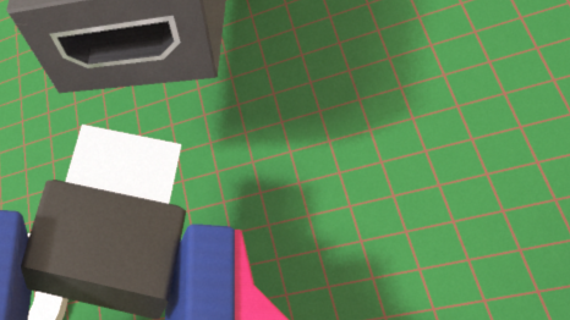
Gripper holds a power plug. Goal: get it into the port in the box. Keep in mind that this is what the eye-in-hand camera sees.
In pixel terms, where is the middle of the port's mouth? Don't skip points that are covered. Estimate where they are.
(116, 45)

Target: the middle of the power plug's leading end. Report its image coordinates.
(129, 144)

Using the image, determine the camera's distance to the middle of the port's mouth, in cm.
10.1 cm

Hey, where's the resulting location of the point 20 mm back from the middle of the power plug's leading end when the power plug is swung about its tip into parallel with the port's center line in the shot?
(114, 239)

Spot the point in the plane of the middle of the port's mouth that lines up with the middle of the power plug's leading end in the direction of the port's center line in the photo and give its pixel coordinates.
(136, 98)

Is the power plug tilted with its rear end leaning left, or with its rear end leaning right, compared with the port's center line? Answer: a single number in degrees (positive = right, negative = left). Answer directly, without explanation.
-4

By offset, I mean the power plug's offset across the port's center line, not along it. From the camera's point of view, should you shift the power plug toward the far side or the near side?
The near side

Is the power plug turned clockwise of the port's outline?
Yes.

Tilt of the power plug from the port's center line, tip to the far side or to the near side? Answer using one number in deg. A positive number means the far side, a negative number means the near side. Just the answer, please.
5

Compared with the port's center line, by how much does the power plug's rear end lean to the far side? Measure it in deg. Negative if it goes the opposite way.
-5

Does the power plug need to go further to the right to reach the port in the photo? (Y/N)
N

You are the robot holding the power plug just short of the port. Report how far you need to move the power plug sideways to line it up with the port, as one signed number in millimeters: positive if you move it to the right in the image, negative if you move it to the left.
-5.3 mm

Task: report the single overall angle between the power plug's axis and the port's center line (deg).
7°
